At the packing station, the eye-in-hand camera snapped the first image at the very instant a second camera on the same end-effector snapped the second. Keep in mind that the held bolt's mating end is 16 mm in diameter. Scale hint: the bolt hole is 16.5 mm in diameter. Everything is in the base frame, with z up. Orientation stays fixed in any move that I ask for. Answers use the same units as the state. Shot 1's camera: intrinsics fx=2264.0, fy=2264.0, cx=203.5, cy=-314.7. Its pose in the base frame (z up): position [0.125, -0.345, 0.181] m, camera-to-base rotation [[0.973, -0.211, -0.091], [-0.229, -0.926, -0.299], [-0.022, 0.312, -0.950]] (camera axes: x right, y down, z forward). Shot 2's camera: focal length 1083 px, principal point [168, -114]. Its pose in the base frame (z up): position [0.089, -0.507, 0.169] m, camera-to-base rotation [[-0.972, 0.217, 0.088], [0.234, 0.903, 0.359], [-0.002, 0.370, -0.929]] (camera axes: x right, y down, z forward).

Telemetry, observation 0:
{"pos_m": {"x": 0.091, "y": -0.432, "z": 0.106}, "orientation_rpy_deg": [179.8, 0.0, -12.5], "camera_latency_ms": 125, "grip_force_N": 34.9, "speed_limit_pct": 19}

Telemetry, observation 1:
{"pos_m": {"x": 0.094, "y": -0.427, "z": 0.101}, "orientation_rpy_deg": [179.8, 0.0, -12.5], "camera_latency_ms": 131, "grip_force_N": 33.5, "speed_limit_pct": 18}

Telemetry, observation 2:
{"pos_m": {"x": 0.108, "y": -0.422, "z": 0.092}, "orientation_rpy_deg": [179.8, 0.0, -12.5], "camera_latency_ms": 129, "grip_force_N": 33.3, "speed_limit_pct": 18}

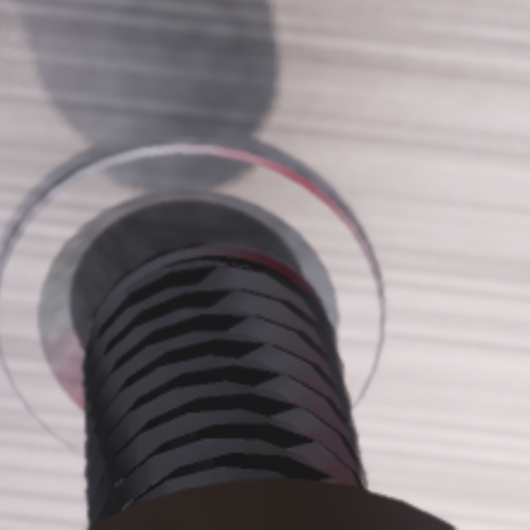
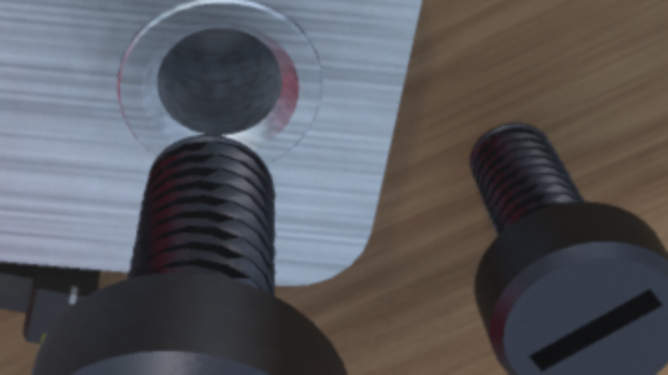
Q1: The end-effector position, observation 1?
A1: {"x": 0.094, "y": -0.427, "z": 0.101}
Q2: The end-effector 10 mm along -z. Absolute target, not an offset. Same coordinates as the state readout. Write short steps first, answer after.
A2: Now at {"x": 0.108, "y": -0.422, "z": 0.092}
Move by {"x": 0.000, "y": 0.000, "z": -0.010}
x: 0.108 + 0.000 = 0.108
y: -0.422 + 0.000 = -0.422
z: 0.092 - 0.010 = 0.082
Final answer: {"x": 0.108, "y": -0.422, "z": 0.082}
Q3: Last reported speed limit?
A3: 18%
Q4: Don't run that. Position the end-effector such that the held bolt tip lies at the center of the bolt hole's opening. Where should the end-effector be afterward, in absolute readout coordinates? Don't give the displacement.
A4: {"x": 0.105, "y": -0.428, "z": 0.080}
